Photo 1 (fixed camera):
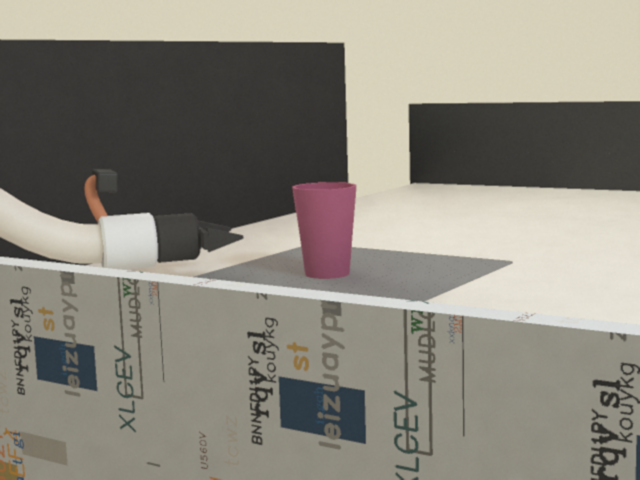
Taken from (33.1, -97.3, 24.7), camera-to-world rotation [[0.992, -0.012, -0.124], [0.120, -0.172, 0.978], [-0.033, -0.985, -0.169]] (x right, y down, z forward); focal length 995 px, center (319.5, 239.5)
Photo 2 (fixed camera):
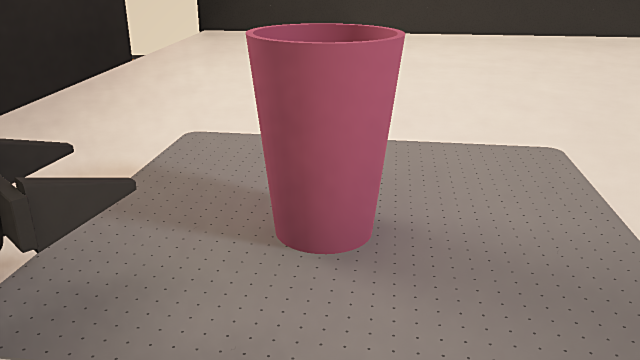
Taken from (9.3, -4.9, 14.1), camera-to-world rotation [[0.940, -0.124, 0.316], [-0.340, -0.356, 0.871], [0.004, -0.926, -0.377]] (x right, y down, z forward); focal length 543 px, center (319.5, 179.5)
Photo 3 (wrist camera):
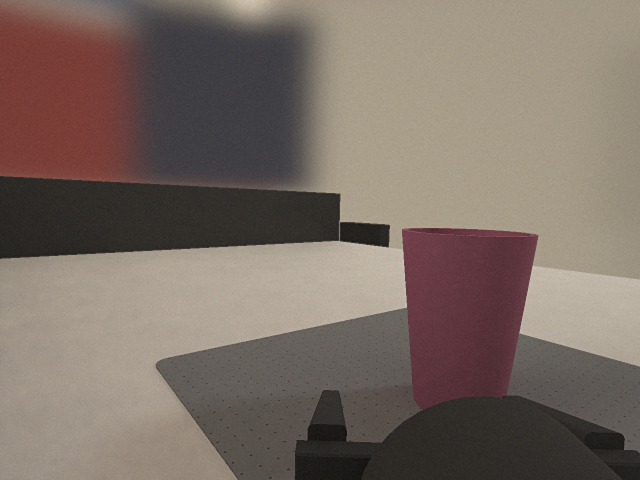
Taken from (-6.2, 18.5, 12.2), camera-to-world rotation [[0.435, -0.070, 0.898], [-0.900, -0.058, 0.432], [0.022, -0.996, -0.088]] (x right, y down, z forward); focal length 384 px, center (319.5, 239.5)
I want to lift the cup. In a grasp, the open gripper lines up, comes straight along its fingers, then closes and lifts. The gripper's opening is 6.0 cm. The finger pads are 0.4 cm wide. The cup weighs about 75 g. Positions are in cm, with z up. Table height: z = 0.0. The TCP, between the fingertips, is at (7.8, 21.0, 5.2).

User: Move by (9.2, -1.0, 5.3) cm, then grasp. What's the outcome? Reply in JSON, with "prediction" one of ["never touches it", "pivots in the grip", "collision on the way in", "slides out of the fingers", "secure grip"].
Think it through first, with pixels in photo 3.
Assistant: Open fingertips: (421, 238) and (528, 241)
Their height above the table: 10.5 cm
Way in: a finger hits the cup at (535, 240).
Answer: {"prediction": "collision on the way in"}
